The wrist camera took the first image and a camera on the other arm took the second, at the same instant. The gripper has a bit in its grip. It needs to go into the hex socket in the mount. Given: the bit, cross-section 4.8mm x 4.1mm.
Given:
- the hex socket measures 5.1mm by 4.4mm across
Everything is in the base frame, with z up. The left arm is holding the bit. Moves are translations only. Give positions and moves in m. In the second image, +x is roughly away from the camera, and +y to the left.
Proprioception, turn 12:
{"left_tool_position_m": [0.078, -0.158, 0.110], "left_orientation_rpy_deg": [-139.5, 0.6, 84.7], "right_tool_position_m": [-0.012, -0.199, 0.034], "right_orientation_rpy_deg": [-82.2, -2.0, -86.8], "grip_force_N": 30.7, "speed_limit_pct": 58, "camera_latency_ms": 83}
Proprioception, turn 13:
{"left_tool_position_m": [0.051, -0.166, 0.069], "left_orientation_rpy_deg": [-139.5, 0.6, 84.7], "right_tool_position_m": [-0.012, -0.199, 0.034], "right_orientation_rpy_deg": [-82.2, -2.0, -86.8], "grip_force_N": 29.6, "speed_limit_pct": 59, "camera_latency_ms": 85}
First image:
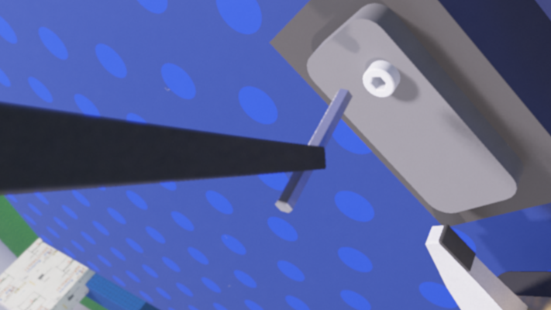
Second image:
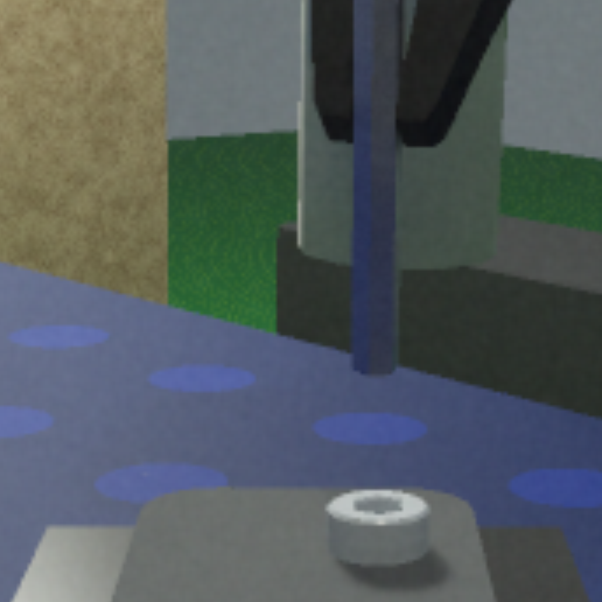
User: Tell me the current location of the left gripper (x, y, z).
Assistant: [0.051, -0.166, 0.069]
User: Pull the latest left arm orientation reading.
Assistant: [-139.5, 0.6, 84.7]
